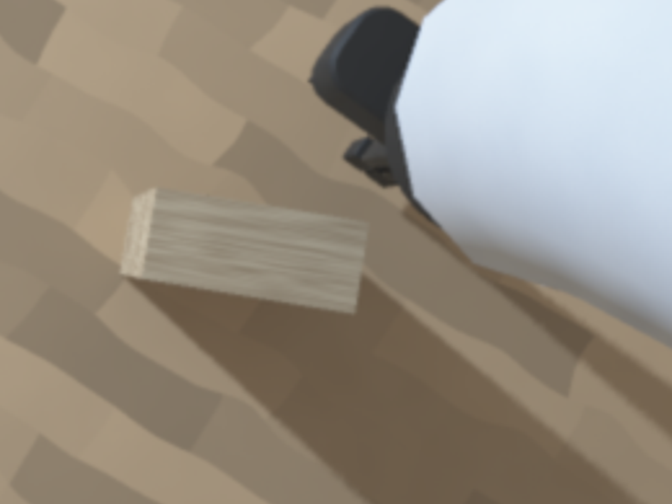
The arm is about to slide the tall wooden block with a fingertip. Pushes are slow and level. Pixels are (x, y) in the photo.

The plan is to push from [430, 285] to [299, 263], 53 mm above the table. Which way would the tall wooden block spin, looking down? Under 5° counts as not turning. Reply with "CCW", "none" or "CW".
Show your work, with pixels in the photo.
In the photo, it goes mostly left.
The center of mass is at [232, 250].
The push's line passes through the center of mass.
Pushing left, through the center of mass, slides it with almost no turn.
Answer: none
